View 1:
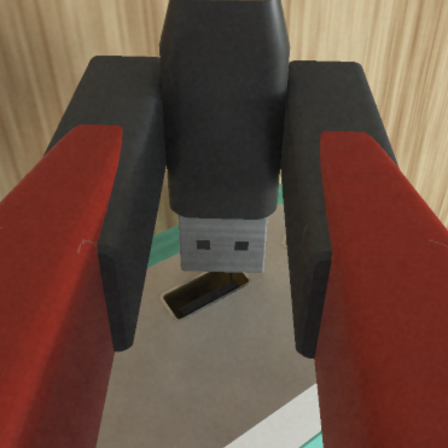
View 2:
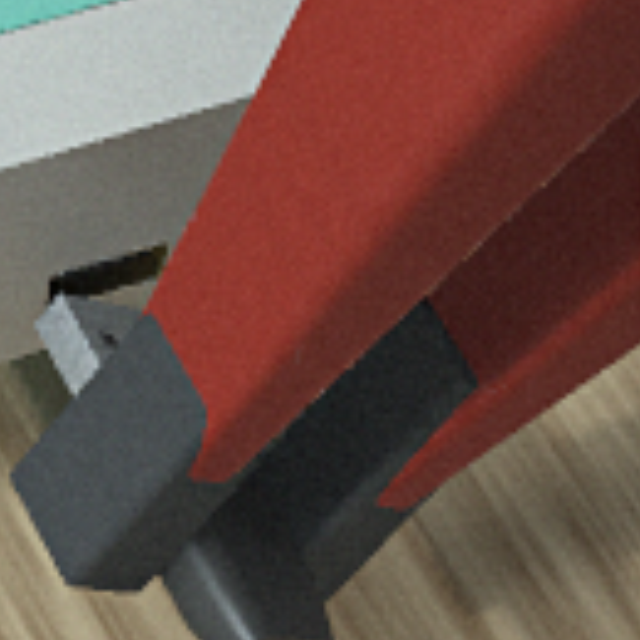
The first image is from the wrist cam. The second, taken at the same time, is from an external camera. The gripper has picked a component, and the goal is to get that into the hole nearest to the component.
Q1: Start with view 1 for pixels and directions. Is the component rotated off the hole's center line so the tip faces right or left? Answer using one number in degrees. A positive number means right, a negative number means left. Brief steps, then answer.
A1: Tip at (222, 260)
30 mm back along its center line: (224, 87)
If it were straight, that would be at (224, 87)
The difference has a component of 0.4 px left
At about 8.48 px/mm, that's 0.4 / 8.48 = 0.0 mm
Its rear end leans asin(0.0 / 30) = 0° that way
Answer: 0

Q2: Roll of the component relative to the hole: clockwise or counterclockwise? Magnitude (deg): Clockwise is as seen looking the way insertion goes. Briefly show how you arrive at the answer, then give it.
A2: Across its tip, its midline runs from (182, 259) to (263, 262)
Matched to the hole, that would run from (187, 278) to (255, 244)
So it's rolled about 35° clockwise
Answer: Clockwise, 35 deg

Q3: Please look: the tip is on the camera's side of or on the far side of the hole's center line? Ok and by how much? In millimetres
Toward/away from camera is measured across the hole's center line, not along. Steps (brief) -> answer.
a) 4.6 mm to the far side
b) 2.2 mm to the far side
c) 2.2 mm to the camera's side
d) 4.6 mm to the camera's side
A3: View 1: tip at (222, 260), hole at (206, 288)
View 2: tip at (91, 316), hole at (107, 276)
Let g be the gap along the axis, d the offset away from view 1's camera, and s the offset to the right in view 1
s ≈ 2.4 mm
In view 1 it looks 3.9 mm out along the axis: 0.62 g + 0.78 d - 0.02 s = 3.9
In view 2 it looks -3.2 mm across the axis (right is positive): -0.81 d - 0.58 s = -3.2
Solving: g = 3.6 mm, d = 2.2 mm
Answer: b
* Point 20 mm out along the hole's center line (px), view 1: (205, 186)
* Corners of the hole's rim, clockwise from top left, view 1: (161, 296), (231, 260), (250, 281), (178, 320)
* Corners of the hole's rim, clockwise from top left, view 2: (49, 278), (167, 241), (163, 275), (47, 311)
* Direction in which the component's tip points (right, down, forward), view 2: [-0.42, -0.80, 0.43]
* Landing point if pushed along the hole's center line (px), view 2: (76, 290)
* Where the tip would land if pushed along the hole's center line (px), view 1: (222, 276)

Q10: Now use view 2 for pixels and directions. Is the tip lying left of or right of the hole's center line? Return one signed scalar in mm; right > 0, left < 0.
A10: -3.2

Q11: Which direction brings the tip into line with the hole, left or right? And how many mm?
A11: Right, 3.2 mm
